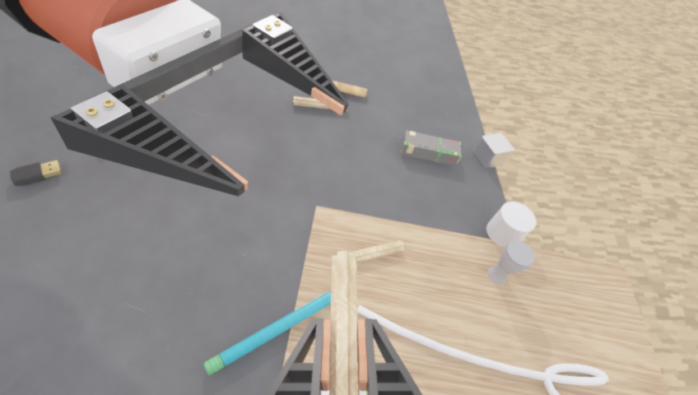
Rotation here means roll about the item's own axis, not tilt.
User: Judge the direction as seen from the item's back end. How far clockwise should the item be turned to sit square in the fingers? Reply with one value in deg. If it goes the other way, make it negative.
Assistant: 10
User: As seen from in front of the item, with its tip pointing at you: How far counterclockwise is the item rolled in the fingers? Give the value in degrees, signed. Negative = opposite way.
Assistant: -10
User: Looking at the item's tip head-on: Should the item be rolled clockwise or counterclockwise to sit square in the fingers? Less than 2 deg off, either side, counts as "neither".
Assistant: counterclockwise
